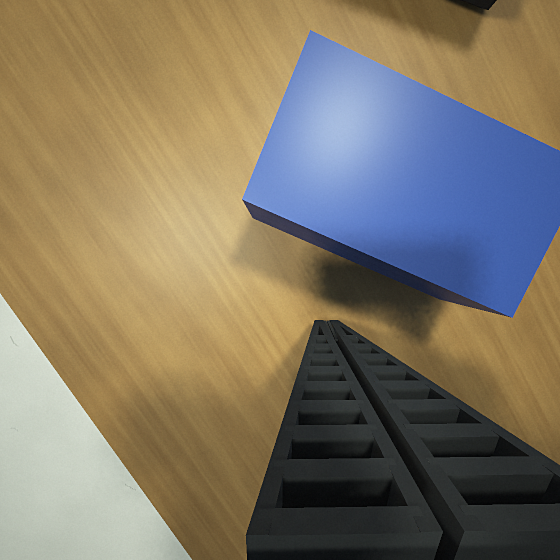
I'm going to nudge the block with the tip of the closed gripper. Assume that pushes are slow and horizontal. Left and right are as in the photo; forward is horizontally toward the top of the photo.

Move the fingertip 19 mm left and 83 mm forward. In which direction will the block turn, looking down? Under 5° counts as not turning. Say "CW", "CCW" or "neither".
CW
